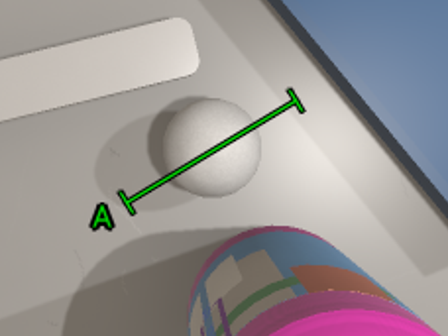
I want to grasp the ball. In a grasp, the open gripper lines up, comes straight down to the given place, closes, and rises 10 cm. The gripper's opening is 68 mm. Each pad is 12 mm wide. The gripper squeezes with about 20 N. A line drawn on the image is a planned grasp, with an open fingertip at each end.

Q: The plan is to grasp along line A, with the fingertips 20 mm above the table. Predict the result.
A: It's held firmly, and lifts cleanly.
